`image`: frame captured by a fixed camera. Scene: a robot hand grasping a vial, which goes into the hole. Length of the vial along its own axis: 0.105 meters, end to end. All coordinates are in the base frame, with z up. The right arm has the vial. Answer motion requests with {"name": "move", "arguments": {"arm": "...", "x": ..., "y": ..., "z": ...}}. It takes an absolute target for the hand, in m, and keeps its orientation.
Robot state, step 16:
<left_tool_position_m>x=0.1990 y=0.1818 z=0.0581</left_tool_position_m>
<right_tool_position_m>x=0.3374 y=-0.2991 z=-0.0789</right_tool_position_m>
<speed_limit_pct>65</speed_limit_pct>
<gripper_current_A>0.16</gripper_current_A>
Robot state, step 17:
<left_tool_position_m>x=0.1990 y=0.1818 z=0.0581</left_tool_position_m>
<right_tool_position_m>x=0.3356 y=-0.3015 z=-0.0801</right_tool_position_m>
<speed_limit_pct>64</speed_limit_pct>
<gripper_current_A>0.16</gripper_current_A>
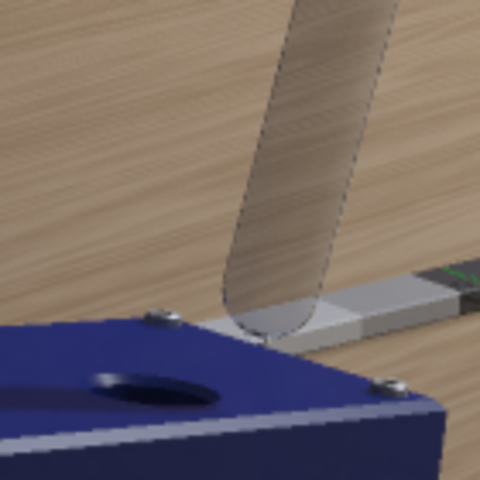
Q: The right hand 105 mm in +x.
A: {"name": "move", "arguments": {"arm": "right", "x": 0.4406, "y": -0.3015, "z": -0.0801}}
